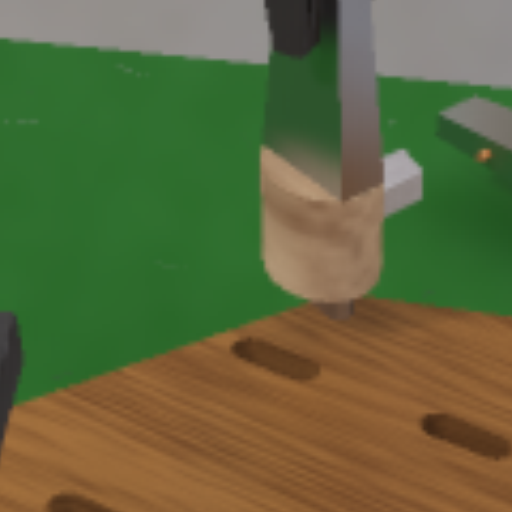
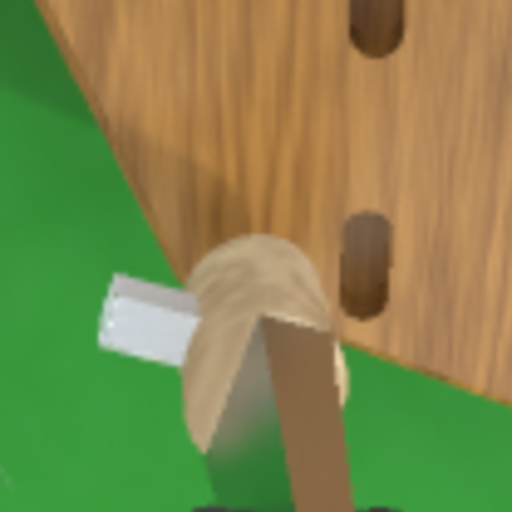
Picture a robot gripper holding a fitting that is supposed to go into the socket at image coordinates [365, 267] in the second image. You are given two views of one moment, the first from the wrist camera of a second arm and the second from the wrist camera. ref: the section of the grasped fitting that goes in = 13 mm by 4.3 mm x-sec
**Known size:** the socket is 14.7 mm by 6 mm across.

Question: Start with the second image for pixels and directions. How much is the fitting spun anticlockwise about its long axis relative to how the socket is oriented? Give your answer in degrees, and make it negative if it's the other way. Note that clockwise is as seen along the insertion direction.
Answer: -20
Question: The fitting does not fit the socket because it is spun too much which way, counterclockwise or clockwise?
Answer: clockwise
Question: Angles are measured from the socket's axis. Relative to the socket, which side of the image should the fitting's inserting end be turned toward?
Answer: Right
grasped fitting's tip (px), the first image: (321, 298)
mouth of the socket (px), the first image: (275, 359)
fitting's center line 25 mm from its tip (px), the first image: (322, 166)
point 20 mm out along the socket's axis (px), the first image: (283, 245)
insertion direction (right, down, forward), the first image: [-0.09, 0.80, 0.60]
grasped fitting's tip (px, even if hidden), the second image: (243, 283)
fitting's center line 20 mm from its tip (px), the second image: (260, 369)
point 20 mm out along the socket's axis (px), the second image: (370, 351)
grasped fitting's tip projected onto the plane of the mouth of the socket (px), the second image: (244, 272)
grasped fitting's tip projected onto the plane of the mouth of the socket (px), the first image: (320, 313)
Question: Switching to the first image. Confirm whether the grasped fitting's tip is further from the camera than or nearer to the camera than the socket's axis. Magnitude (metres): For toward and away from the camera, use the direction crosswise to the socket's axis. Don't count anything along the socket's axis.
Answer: further, 0.0132 m
